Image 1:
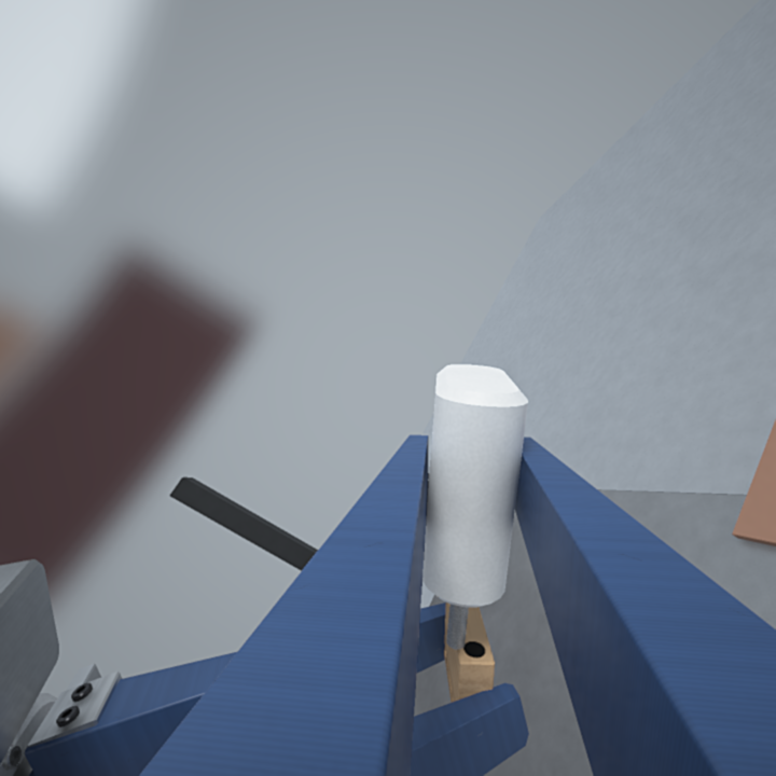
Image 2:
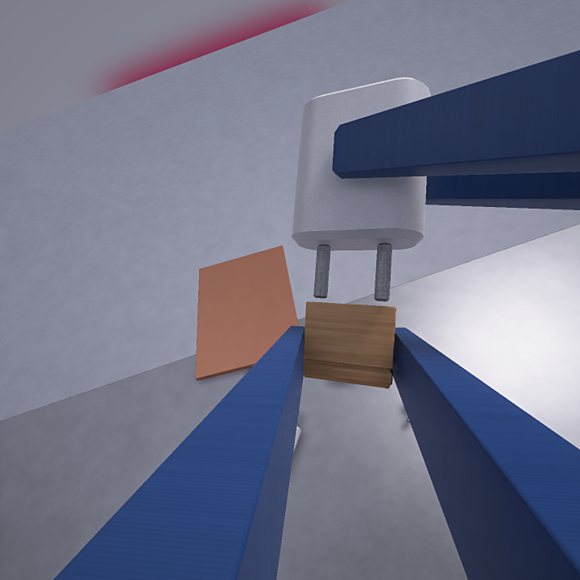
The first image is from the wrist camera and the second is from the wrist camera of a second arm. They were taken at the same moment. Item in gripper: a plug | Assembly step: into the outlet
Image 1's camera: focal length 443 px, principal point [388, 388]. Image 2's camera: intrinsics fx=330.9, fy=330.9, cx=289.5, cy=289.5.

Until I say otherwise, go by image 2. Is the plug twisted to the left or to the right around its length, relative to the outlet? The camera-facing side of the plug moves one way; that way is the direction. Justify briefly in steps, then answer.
Across its tip, its midline runs from [314, 297] to [388, 301]
Matched to the outlet, that would run from [312, 297] to [389, 301]
So it's rolled about 6° to the left
=> Left
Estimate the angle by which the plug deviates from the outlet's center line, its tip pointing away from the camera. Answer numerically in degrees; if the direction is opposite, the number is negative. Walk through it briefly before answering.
Tip at [349, 299]
50 mm back along its center line: [360, 142]
If it were straight, that would be at [358, 138]
The difference has a component of 4.0 px further from the camera
At about 1.58 px/mm, that's 4.0 / 1.58 = 2.5 mm
Its back end leans asin(2.5 / 50) = 3° that way, so its tip points nearer to the camera
=> -3
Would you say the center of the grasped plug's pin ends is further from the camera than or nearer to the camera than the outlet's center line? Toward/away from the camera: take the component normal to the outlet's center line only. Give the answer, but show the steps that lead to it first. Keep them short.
Image 2: tip at [349, 299], outlet at [350, 304]
Image 1: tip at [454, 616], outlet at [467, 621]
Let g be the gap along the axis, d the offset away from image 2's camera, and s the offset to the right in image 2
s ≈ -0.5 mm
In image 2 it looks 1.4 mm out along the axis: 1.0 g - 0.01 d = 1.4
In image 1 it looks -3.5 mm across the axis (right is positive): 0.94 d + 0.34 s = -3.5
Solving: g = 1.4 mm, d = -3.5 mm
=> Nearer
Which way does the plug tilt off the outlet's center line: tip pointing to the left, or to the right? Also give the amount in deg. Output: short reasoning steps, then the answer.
Tip at [349, 299]
50 mm back along its center line: [360, 142]
If it were straight, that would be at [358, 138]
The difference has a component of 1.6 px to the right
At about 3.24 px/mm, that's 1.6 / 3.24 = 0.5 mm
Its back end leans asin(0.5 / 50) = 1° that way, so its tip points to the left
=> Left, 1°
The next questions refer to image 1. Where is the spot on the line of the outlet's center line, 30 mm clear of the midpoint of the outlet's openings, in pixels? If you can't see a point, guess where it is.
[472, 515]
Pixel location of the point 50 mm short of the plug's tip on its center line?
[472, 433]
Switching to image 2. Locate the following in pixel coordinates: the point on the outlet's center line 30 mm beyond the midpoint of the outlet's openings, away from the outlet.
[356, 210]
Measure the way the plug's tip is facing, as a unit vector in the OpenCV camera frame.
[-0.08, 0.99, -0.09]
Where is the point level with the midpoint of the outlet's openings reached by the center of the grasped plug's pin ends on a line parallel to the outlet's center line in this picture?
[349, 303]
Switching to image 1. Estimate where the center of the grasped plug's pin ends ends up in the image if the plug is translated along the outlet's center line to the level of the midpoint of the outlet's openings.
[454, 621]
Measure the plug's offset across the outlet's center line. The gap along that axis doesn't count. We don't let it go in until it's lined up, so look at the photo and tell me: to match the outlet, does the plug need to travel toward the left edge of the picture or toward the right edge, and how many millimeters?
Toward the right edge, 3.5 mm
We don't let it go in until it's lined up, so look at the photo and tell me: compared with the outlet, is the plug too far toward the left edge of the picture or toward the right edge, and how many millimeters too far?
Toward the left edge, 3.5 mm
